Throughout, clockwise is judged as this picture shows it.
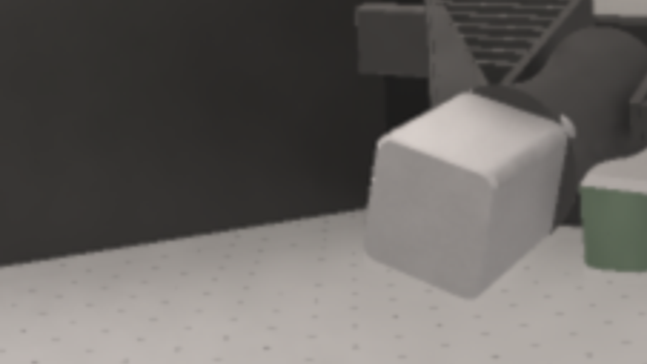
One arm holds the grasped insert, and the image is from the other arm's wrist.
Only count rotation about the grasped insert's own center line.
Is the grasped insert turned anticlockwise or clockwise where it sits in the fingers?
Clockwise
